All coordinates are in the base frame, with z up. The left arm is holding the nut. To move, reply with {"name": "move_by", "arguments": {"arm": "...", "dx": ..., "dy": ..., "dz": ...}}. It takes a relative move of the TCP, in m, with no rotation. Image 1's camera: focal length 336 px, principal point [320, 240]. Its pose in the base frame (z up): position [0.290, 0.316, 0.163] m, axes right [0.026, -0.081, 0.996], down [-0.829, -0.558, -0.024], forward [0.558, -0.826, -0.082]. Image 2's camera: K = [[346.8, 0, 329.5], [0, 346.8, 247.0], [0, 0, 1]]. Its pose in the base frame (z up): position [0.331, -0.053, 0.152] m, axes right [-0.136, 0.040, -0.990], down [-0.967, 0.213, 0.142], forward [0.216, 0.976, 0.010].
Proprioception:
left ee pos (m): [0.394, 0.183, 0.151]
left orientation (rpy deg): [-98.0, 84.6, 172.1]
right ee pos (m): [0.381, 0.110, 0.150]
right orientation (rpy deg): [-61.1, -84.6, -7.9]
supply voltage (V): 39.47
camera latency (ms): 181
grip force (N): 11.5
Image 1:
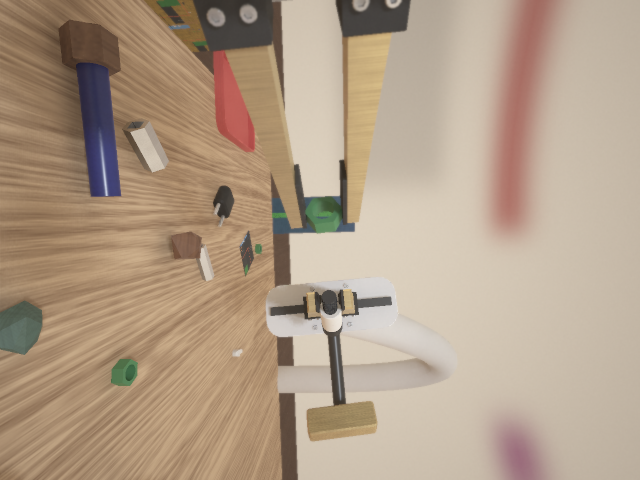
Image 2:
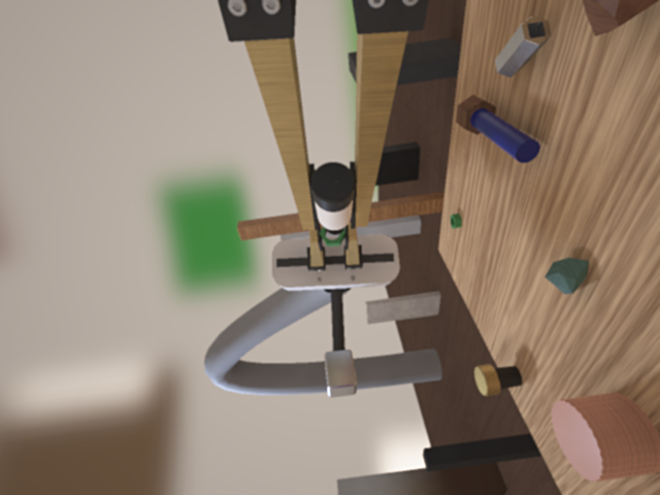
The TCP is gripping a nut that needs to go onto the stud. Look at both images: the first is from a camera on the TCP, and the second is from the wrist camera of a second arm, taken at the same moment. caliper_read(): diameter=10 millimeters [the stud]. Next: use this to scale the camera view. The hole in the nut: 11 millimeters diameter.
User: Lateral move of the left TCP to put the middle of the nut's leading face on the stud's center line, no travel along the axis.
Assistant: {"name": "move_by", "arguments": {"arm": "left", "dx": -0.014, "dy": 0.000, "dz": -0.001}}
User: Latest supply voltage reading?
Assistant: 39.47 V
